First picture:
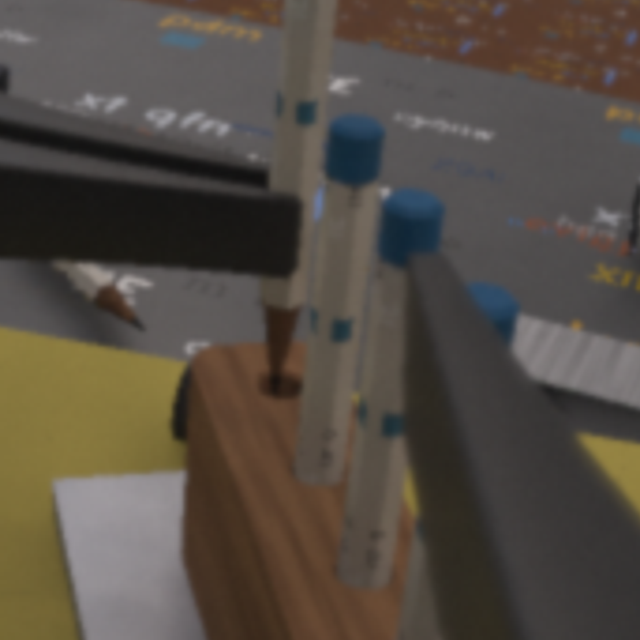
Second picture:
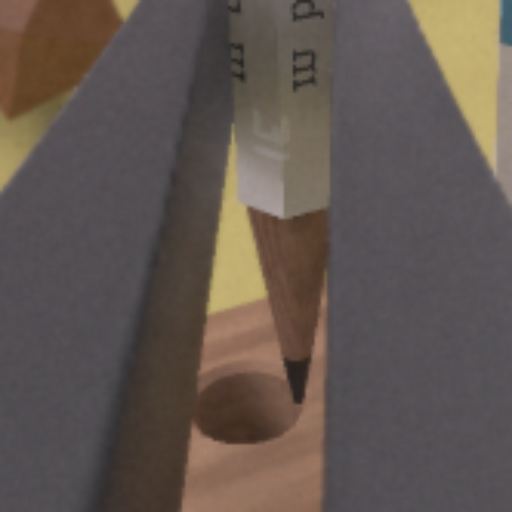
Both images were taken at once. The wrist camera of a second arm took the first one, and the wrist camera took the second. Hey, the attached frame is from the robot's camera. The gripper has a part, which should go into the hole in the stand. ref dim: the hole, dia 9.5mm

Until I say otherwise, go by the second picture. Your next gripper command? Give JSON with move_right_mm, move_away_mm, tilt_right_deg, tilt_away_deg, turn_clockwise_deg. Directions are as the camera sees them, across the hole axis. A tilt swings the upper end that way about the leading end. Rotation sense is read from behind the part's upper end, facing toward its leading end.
{"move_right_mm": -4.4, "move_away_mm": 0.7, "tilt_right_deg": 0, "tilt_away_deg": 0, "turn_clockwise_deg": 0}
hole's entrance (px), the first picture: [280, 384]
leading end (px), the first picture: [273, 394]
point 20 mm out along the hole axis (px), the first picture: [288, 294]
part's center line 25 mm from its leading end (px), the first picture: [284, 279]
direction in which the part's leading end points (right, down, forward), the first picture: [-0.08, 0.88, 0.47]
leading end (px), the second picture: [298, 401]
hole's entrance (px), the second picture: [246, 400]
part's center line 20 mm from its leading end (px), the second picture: [291, 202]
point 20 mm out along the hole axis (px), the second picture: [236, 202]
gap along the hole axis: 0 mm
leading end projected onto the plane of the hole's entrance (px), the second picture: [298, 402]
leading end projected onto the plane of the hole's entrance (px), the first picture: [273, 395]
